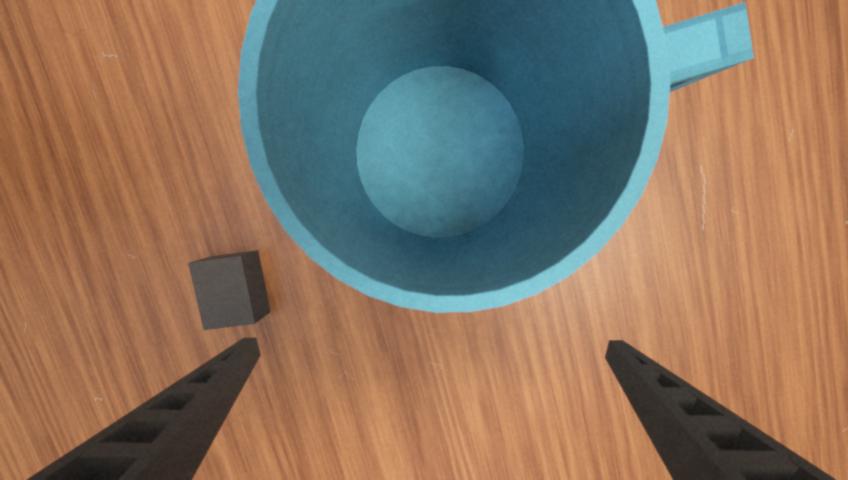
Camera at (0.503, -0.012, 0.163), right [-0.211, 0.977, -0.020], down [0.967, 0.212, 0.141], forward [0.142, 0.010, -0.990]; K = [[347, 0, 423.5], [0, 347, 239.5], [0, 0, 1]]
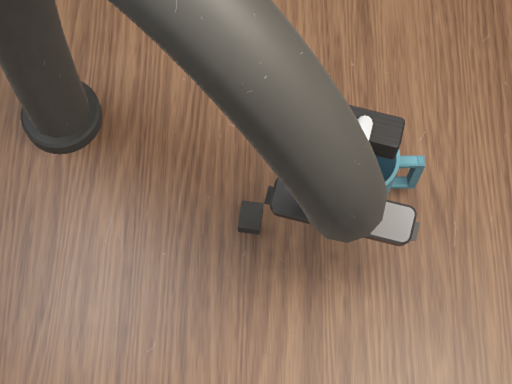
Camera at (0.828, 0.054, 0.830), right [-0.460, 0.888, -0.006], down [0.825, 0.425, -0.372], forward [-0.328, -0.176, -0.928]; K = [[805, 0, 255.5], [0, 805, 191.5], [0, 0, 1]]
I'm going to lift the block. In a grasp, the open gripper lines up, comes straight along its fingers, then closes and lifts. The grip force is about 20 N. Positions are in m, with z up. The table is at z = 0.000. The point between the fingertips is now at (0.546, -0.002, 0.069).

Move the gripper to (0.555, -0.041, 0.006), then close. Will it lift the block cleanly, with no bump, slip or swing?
No.

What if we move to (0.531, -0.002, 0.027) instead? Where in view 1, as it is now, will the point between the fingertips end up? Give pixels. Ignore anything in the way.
(438, 266)

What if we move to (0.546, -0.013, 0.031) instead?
(404, 297)

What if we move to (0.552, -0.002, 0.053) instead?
(427, 342)

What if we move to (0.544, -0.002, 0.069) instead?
(432, 341)

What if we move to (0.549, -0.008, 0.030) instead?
(415, 306)

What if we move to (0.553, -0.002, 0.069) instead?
(426, 369)

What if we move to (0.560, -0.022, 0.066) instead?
(357, 371)
